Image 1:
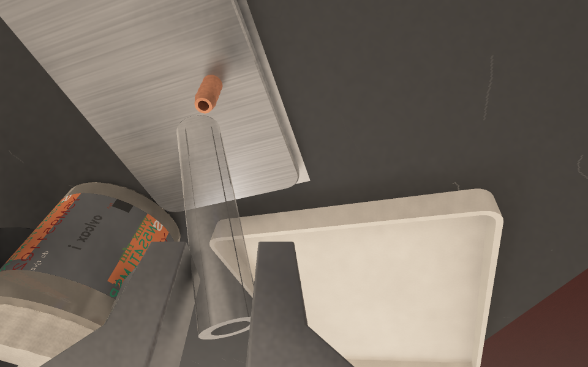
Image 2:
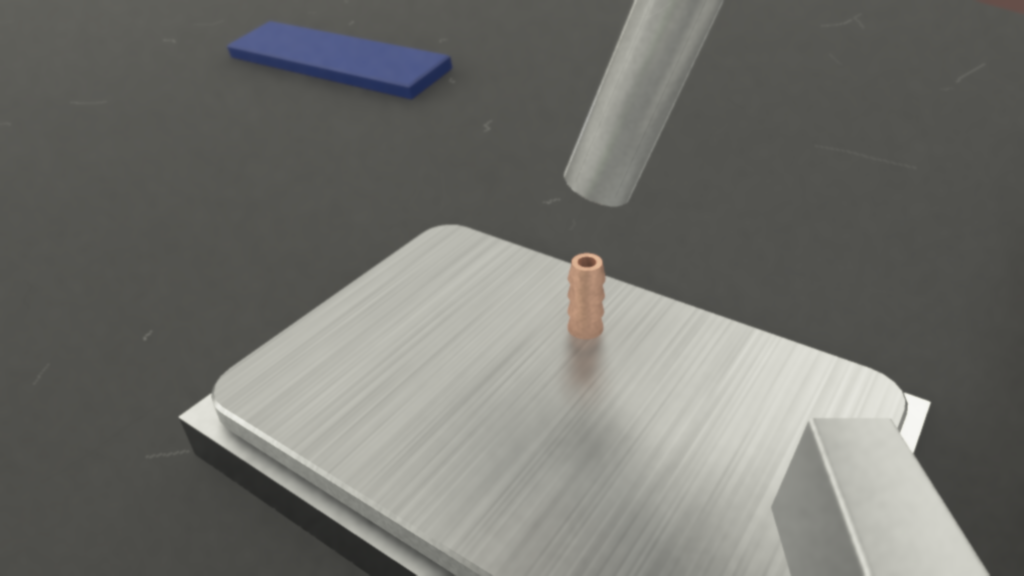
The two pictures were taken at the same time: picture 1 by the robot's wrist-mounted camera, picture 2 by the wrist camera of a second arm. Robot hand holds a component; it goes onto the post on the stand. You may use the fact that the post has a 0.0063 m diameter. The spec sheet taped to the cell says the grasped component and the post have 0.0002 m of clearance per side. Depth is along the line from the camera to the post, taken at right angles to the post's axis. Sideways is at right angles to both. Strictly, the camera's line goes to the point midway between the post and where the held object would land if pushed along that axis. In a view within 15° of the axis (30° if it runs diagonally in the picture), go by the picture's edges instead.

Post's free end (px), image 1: [203, 105]
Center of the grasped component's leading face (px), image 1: [198, 130]
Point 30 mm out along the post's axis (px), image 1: [174, 173]
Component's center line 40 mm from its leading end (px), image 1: [222, 278]
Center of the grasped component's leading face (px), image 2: [596, 187]
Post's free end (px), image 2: [587, 262]
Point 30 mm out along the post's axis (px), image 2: [591, 85]
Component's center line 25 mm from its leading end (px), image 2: [664, 32]
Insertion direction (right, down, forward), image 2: [0.04, 0.81, 0.59]
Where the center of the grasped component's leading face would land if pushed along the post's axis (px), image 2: [593, 258]
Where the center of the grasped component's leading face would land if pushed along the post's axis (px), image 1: [208, 105]
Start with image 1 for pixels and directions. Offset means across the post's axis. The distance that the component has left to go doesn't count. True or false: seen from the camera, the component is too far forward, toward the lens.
True
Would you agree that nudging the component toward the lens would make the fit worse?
Yes
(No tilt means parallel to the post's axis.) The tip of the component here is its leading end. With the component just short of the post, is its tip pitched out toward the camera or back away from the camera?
Out toward the camera
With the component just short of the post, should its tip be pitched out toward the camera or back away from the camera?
Back away from the camera
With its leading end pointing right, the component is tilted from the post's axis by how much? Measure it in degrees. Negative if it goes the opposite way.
-20
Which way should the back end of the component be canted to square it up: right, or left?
It should be canted left.
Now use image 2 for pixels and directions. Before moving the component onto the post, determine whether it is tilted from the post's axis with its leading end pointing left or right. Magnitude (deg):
Left, 20°
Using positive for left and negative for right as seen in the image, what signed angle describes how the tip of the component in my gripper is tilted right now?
20°
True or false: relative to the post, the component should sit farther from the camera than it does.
False
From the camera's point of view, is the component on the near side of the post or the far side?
The far side.
